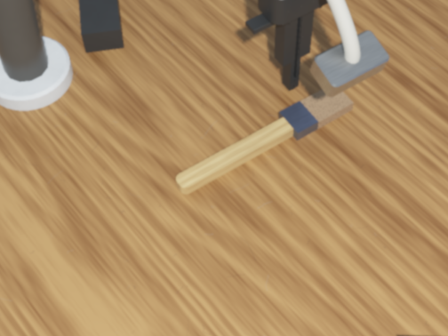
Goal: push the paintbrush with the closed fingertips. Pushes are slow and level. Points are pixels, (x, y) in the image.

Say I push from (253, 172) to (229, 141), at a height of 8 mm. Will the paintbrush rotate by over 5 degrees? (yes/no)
yes
